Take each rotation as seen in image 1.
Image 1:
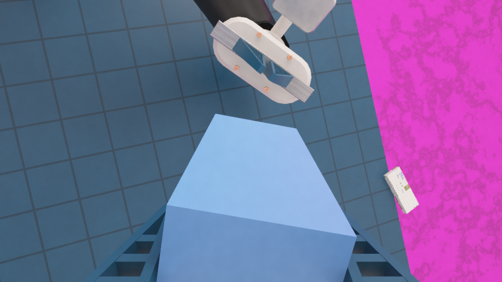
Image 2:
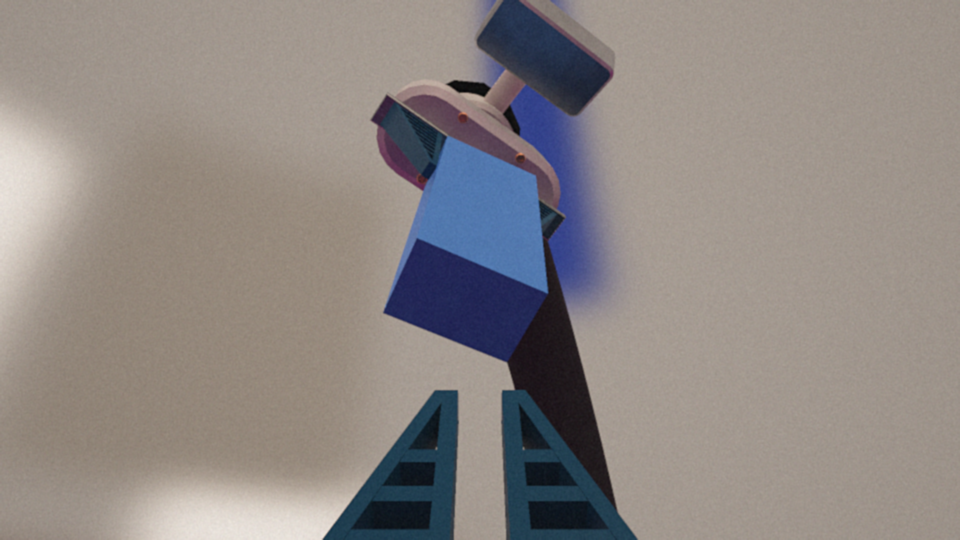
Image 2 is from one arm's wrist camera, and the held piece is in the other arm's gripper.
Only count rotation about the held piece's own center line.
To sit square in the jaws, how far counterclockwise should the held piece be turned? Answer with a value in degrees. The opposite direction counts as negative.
11

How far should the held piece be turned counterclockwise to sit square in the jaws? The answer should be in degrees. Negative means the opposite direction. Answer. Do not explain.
11

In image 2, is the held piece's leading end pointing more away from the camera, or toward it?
Toward
